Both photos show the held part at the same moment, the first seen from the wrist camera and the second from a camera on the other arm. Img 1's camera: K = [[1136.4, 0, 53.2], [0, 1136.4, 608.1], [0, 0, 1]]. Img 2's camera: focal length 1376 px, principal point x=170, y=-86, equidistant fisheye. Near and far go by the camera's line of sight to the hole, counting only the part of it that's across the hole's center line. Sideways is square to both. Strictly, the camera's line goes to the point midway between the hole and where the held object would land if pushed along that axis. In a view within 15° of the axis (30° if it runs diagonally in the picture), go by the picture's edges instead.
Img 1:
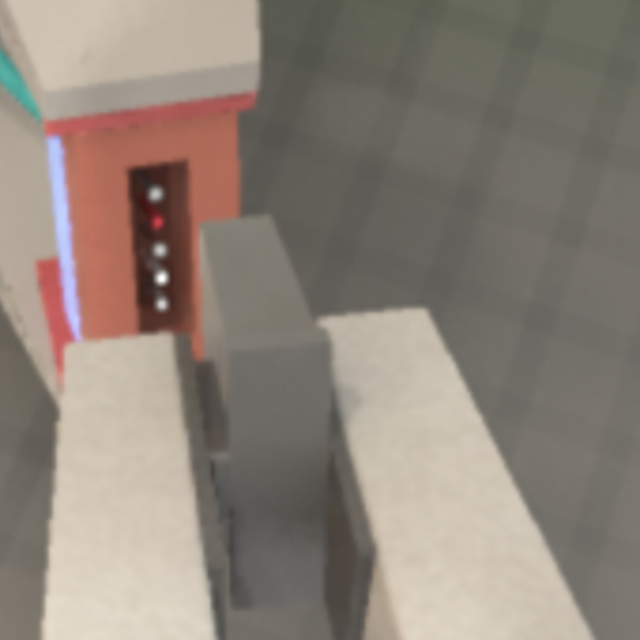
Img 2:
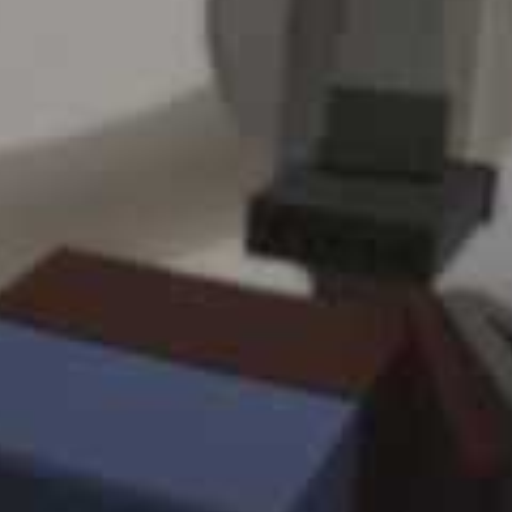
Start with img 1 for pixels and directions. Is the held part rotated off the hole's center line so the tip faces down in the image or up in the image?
Up
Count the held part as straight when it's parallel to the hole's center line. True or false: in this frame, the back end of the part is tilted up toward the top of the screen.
False
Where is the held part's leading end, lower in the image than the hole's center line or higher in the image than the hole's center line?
Higher
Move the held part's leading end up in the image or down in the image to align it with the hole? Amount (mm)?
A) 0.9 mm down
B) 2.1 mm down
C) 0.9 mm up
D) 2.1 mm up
A
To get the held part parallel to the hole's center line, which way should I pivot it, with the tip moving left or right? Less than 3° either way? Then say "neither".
Left
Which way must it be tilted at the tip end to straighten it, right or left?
left
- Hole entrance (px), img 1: x=162, y=255
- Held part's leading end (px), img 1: x=235, y=321
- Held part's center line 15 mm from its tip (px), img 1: x=259, y=412
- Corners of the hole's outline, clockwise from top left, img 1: x=126, y=167, x=188, y=158, x=196, y=336, x=139, y=344
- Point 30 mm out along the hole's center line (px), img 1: x=251, y=385
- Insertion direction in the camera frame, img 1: [-0.12, -0.55, 0.83]
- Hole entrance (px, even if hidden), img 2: x=227, y=375
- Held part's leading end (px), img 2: x=337, y=242
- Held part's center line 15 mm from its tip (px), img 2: x=384, y=202
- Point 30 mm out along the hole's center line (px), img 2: x=364, y=213
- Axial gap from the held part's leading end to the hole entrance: 20.3 mm
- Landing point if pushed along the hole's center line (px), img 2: x=238, y=358
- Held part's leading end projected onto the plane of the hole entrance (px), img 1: x=178, y=244
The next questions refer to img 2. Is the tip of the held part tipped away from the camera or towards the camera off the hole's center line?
Towards
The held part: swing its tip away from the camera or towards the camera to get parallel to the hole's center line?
Away
